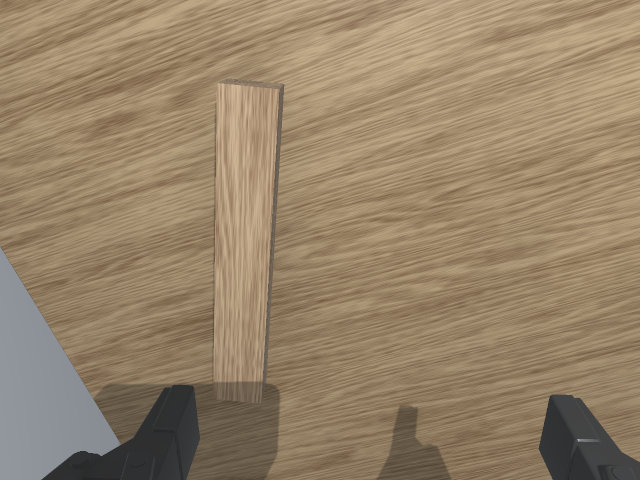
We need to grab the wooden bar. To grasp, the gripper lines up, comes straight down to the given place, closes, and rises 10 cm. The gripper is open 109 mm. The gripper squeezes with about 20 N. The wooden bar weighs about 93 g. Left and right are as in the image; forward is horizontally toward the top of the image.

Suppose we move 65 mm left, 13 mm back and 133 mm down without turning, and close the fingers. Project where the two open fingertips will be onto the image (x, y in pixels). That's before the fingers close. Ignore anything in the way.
(146, 266) and (337, 269)

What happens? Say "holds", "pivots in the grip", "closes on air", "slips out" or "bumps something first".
closes on air

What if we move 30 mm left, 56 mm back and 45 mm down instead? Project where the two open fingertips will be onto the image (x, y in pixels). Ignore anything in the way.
(168, 440) and (415, 447)

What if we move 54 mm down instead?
(231, 322) and (495, 328)

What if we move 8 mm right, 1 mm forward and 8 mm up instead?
(216, 430) and (579, 440)

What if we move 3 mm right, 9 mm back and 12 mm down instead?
(216, 409) and (534, 417)

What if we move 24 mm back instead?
(204, 468) and (531, 478)
